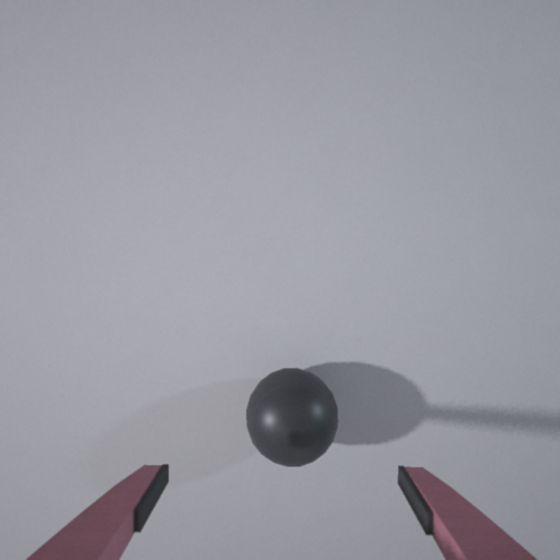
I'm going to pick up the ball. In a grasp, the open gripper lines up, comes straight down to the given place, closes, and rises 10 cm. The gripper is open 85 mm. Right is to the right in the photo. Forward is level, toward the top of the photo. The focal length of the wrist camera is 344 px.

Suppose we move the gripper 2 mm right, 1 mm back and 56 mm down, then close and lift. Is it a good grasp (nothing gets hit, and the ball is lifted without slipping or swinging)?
Yes.

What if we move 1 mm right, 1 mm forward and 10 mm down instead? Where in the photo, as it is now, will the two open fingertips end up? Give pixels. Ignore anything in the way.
(179, 456) and (391, 457)

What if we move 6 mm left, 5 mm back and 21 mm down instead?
(170, 457) and (366, 458)

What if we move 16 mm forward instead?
(169, 430) and (397, 432)

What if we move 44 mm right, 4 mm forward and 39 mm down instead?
(286, 418) and (462, 419)

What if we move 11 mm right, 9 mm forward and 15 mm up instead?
(187, 472) and (446, 474)

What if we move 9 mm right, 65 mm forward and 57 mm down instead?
(221, 292) and (379, 292)

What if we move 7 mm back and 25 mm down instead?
(188, 455) and (378, 456)
